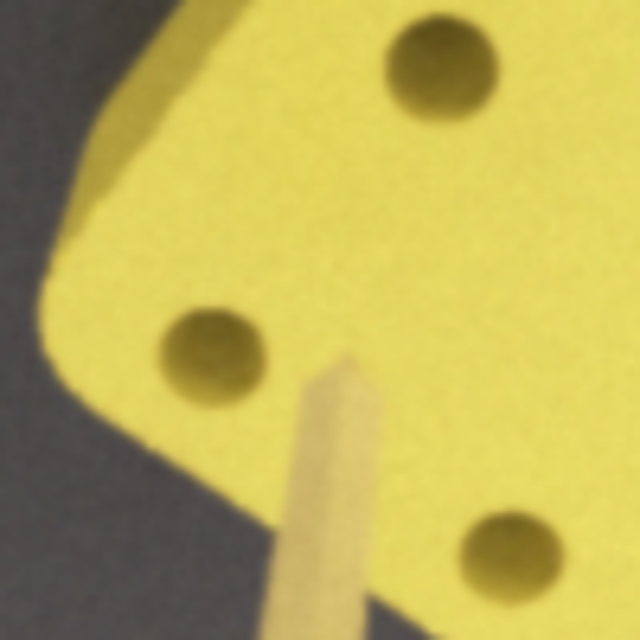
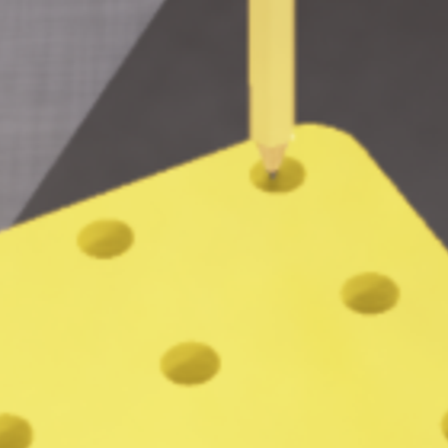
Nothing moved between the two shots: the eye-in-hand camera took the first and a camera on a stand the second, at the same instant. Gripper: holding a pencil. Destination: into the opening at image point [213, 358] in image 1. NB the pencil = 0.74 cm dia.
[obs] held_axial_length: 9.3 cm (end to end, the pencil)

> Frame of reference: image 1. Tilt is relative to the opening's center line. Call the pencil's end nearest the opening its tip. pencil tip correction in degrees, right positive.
-2
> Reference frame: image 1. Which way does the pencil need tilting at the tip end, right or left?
Left
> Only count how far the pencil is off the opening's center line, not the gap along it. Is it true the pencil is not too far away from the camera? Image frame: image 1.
Yes
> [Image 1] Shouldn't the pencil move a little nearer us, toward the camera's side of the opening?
No
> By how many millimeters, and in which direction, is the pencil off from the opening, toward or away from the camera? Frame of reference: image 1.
6 mm toward the camera
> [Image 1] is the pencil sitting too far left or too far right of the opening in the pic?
too far right
